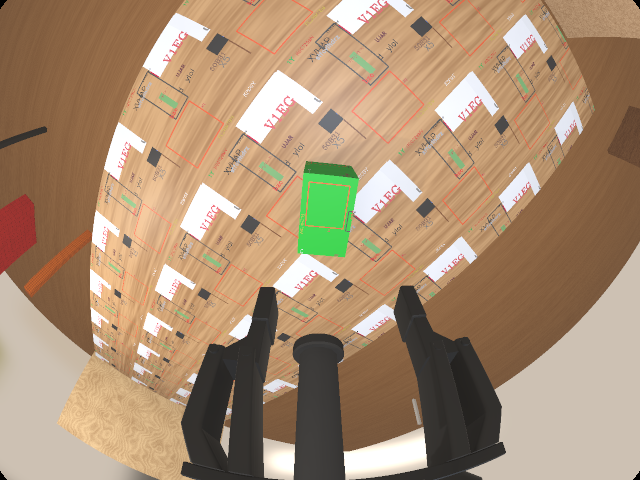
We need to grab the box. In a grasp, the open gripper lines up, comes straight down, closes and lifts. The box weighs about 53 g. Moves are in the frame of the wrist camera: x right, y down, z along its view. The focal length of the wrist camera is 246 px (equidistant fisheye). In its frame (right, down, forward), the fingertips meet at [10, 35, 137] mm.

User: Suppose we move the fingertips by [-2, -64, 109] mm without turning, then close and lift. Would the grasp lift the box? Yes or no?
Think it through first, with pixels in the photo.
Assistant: Open fingertips: [293, 211] and [362, 212]
Their height above the table: 33 mm
Way in: clear.
The fingers overlap it by 19 mm from their tips.
Width at the pads: 50 mm
Once gripped, the pads press on it head-on.
Weight: about 53 g
Center of mass: [325, 207], 2 mm horizontally from the middle of where it's gripped
The pads can hold that.
Answer: Yes
